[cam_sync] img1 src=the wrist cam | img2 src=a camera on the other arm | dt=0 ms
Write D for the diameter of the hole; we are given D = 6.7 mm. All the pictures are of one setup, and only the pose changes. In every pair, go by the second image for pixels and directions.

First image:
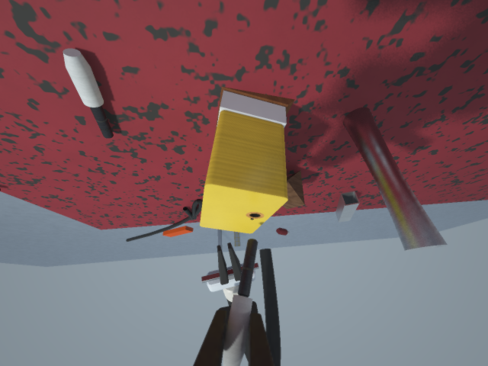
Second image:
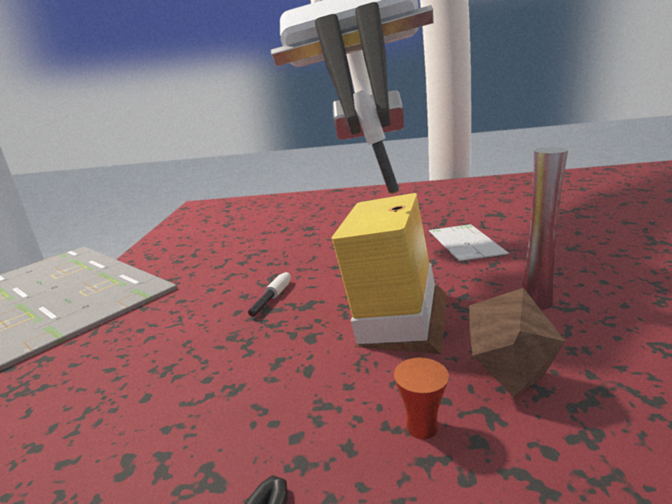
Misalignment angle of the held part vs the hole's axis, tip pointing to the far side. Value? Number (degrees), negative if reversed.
-3
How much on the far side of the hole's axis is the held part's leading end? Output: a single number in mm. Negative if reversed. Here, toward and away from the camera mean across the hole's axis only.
-9.3

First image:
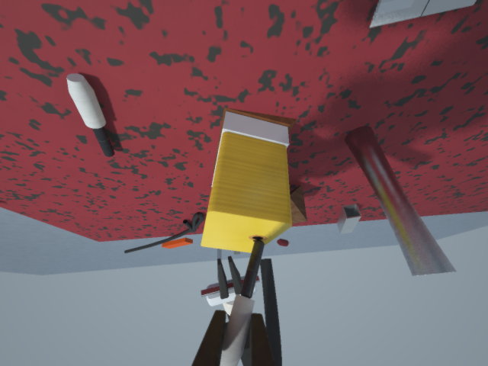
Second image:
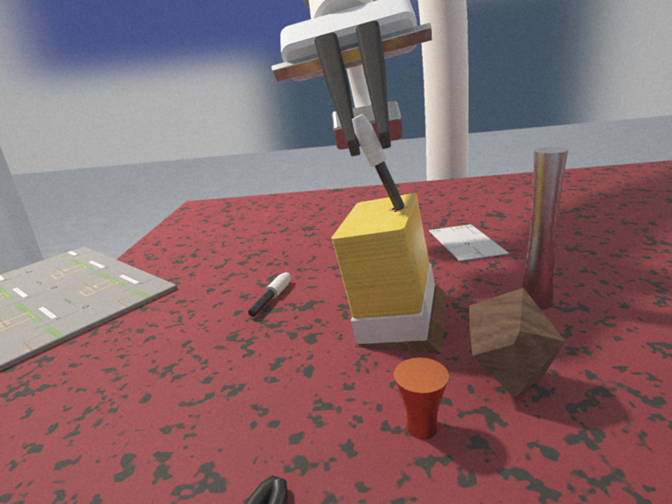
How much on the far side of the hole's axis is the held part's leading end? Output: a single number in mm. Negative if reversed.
-4.2
